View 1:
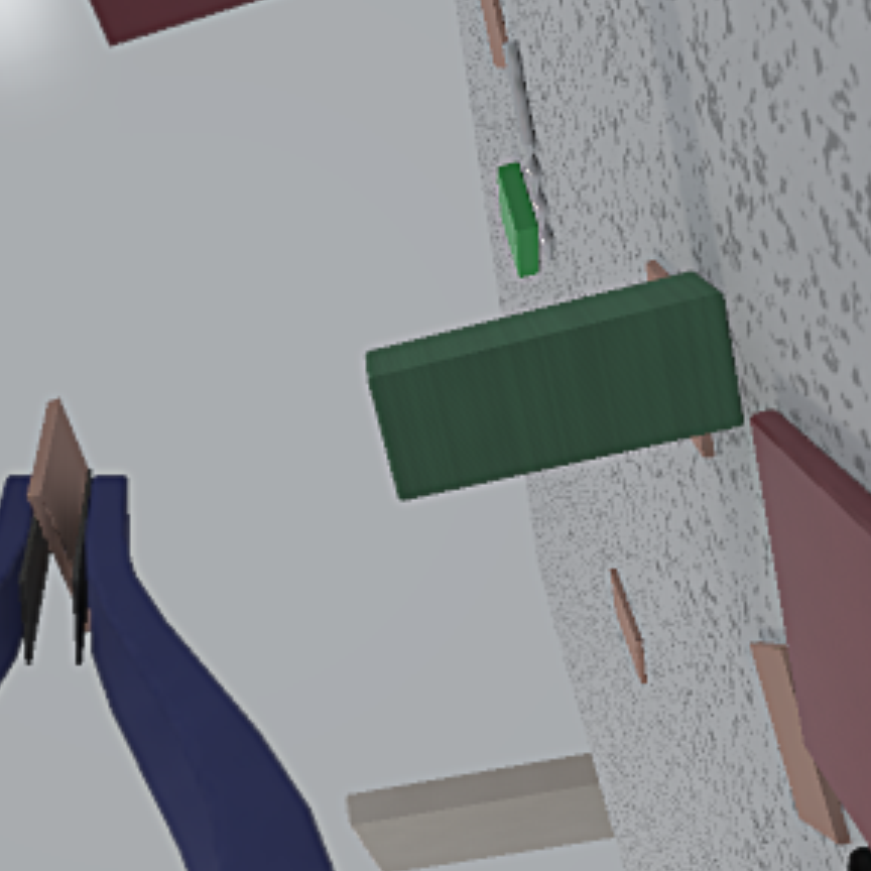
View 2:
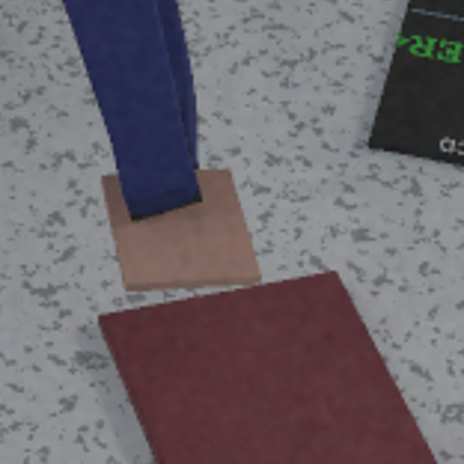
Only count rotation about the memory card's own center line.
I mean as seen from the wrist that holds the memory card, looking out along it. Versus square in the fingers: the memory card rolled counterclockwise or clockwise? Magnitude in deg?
18 deg counterclockwise

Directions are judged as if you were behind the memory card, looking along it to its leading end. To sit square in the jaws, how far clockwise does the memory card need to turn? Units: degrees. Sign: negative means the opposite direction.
18

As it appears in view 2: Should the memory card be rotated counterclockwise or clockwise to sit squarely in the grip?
Counterclockwise

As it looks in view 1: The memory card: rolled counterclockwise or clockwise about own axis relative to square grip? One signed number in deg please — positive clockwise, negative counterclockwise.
-18
